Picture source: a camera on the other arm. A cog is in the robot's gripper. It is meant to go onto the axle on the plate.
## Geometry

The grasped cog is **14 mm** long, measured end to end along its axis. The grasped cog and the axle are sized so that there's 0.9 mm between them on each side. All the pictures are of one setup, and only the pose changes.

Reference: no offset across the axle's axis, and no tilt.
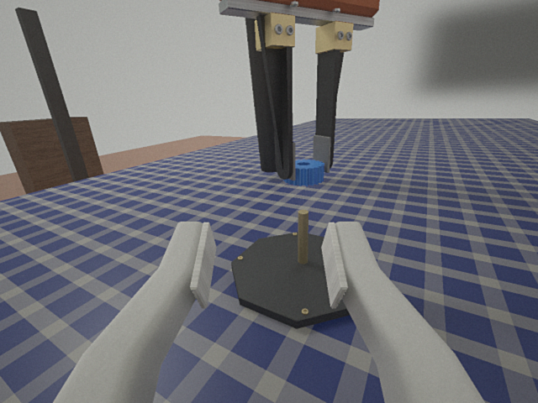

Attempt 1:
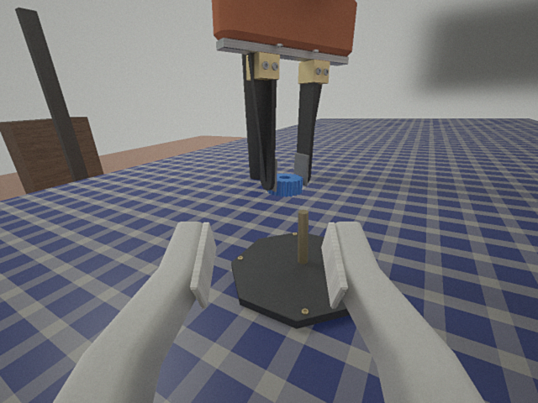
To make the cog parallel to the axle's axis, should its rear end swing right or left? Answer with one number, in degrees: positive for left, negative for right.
3
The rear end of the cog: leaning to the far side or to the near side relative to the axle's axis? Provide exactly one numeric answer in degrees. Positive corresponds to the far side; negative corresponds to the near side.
2
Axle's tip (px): (303, 211)
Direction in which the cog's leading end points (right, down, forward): [-0.01, 0.94, 0.34]

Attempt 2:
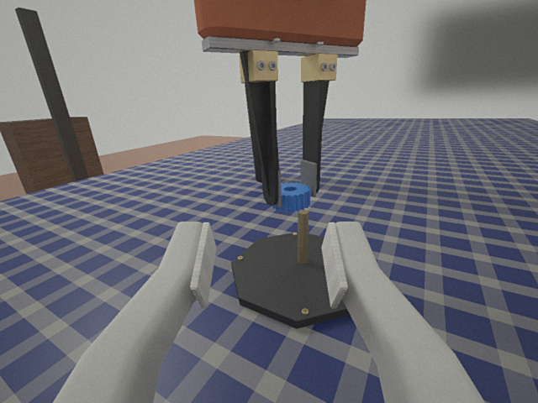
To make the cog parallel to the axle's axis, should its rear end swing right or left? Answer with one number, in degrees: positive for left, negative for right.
-1
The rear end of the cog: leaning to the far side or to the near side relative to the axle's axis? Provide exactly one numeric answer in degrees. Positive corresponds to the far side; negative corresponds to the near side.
-1
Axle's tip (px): (303, 211)
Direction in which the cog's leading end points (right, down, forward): [0.07, 0.92, 0.38]

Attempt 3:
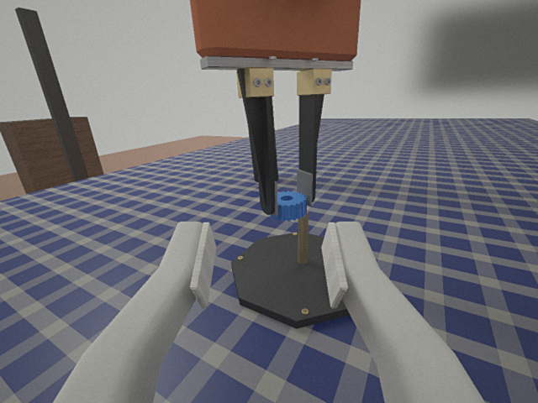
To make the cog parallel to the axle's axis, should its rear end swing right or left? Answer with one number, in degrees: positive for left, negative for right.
-2
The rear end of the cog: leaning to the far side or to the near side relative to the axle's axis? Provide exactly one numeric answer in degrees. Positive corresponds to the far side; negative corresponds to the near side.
-1
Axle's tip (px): (303, 211)
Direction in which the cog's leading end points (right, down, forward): [0.07, 0.92, 0.39]

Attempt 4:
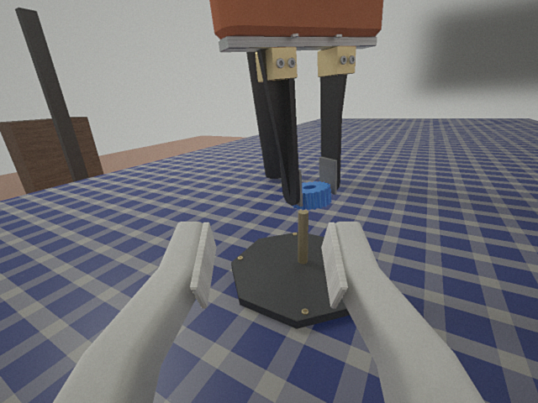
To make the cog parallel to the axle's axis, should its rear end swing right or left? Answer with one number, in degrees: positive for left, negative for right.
-7
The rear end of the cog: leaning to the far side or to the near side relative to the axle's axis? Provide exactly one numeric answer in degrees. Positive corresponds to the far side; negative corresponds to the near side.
2
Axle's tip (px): (303, 211)
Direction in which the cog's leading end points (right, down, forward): [0.15, 0.94, 0.32]

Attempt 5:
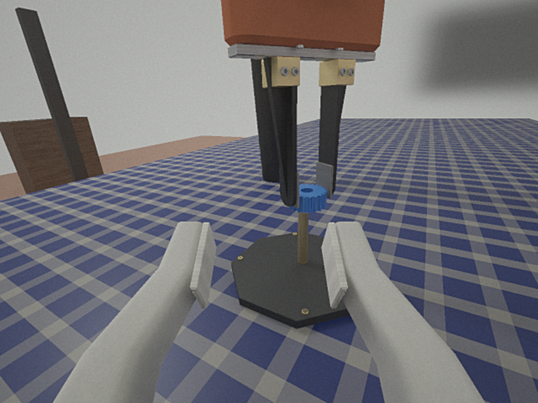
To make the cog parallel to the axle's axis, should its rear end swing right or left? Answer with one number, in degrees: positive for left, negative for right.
0
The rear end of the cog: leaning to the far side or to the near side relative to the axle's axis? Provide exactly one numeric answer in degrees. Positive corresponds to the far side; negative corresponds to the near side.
-1
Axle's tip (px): (303, 211)
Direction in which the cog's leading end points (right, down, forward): [0.05, 0.92, 0.39]

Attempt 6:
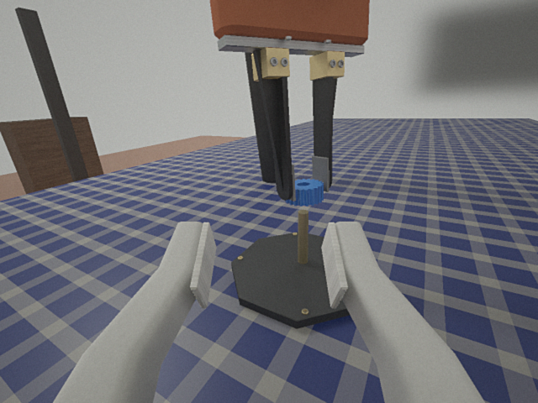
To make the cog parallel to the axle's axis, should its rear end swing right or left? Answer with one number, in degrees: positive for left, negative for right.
-3
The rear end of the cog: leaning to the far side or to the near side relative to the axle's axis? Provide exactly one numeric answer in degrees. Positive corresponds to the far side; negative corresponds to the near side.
2
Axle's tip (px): (303, 211)
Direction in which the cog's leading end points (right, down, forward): [0.09, 0.94, 0.34]

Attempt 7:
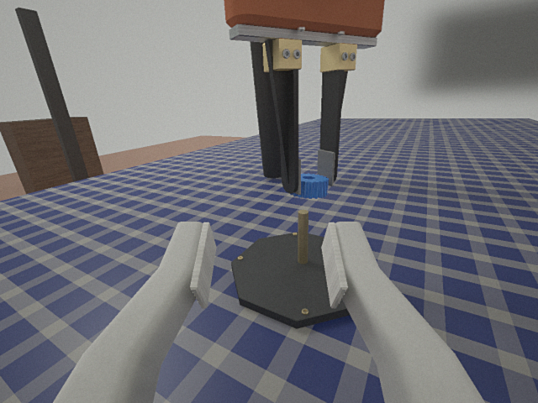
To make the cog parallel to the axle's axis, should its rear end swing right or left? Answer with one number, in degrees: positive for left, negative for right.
3
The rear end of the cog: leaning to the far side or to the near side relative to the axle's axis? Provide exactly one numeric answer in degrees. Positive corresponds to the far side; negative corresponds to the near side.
4
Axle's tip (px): (303, 211)
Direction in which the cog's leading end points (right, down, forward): [-0.02, 0.95, 0.32]
